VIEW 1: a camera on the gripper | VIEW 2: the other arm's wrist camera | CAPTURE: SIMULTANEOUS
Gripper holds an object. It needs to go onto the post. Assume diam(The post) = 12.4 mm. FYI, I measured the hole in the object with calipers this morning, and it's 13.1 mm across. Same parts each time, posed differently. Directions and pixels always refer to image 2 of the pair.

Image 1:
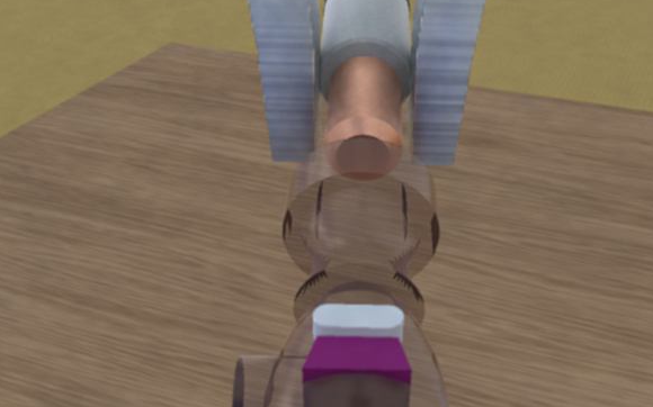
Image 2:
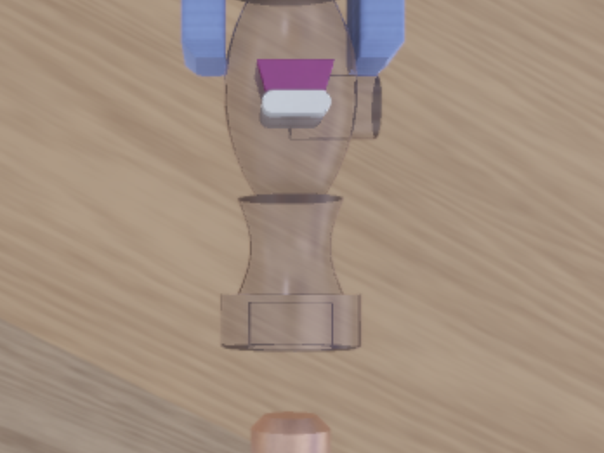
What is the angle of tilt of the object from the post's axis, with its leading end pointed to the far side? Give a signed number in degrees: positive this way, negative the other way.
0
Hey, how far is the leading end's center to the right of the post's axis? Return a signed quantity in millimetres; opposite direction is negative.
0.0
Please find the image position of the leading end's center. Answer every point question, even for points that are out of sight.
(290, 347)

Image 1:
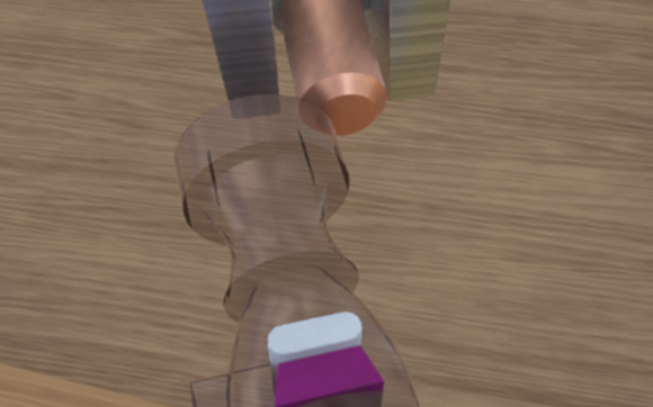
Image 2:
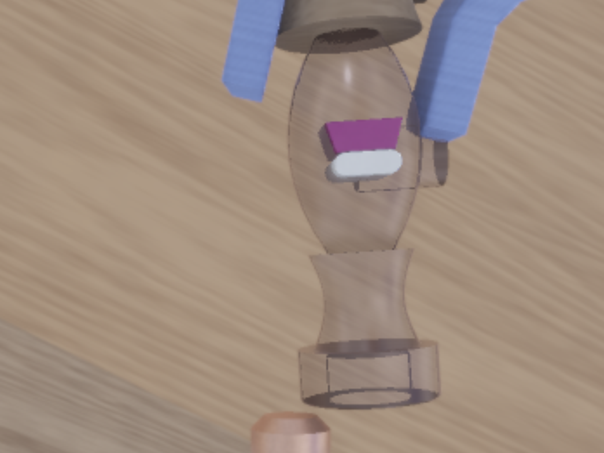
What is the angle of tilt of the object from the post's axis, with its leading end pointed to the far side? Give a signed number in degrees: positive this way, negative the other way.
2
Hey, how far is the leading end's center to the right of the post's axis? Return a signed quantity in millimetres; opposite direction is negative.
12.4
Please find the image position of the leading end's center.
(370, 397)

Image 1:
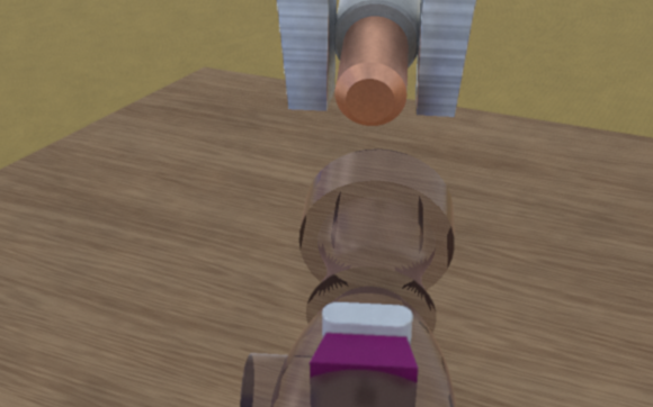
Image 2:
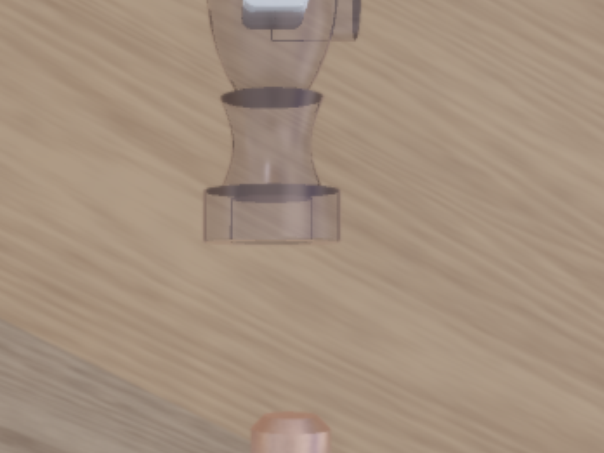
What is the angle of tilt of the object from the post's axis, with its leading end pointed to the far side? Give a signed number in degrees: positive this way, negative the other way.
0
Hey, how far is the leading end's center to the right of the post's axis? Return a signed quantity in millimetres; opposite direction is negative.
-3.0
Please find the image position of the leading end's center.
(271, 242)

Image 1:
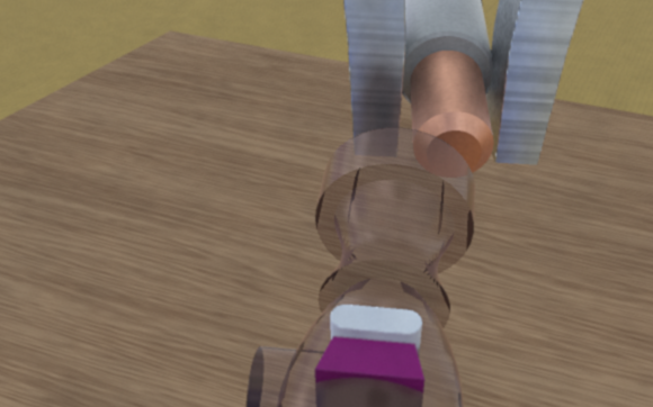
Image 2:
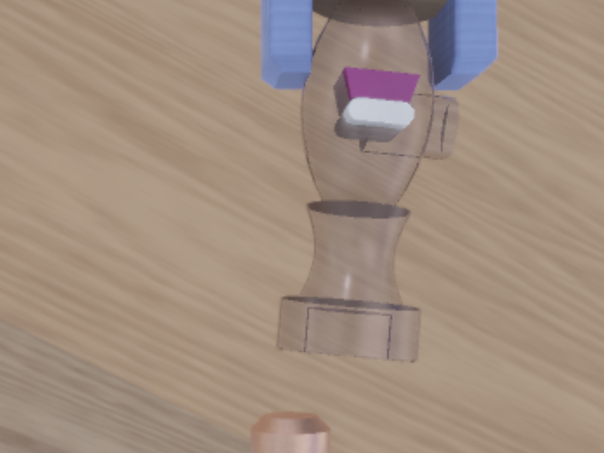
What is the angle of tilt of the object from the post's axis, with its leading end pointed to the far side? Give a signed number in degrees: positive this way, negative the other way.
-4
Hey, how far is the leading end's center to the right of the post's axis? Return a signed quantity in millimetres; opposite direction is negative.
8.5
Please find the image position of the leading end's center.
(345, 356)

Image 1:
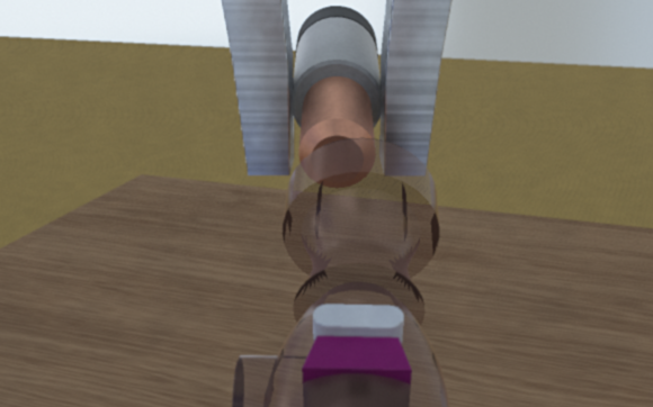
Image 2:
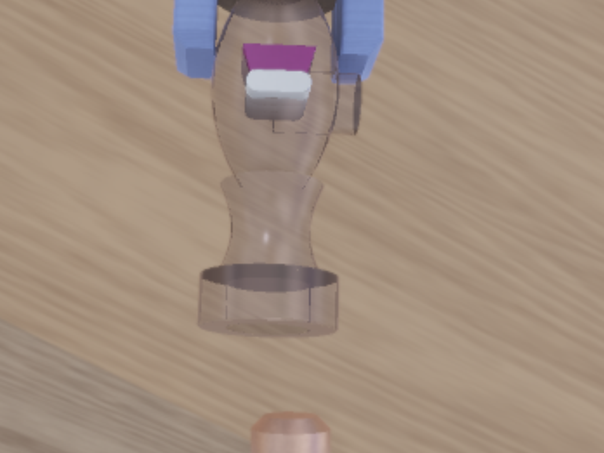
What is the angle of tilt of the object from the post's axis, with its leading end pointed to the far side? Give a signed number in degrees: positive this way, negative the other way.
-10
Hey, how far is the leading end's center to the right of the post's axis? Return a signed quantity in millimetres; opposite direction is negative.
-3.6
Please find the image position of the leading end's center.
(267, 329)

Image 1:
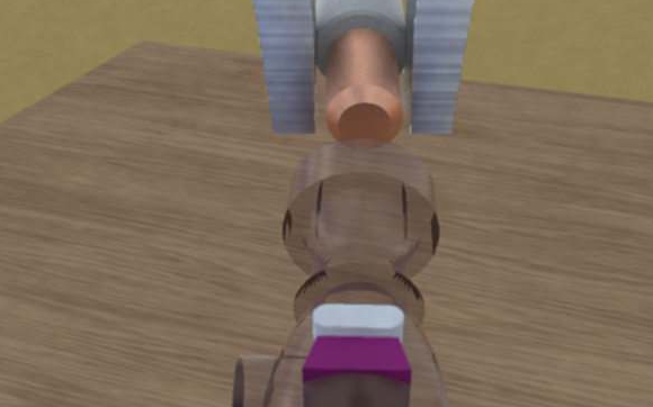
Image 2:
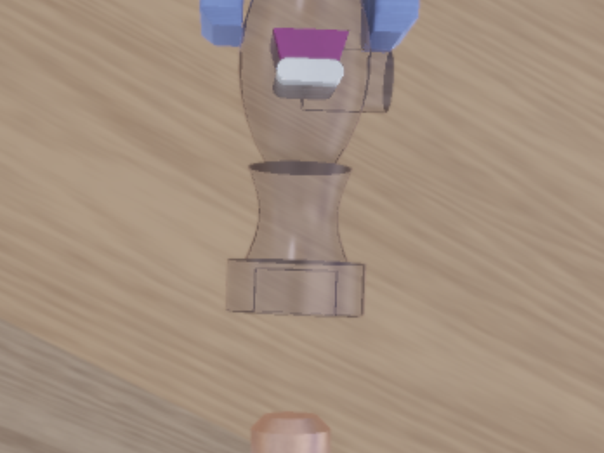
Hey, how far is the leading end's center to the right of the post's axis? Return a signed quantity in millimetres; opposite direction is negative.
0.6
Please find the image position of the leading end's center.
(294, 313)
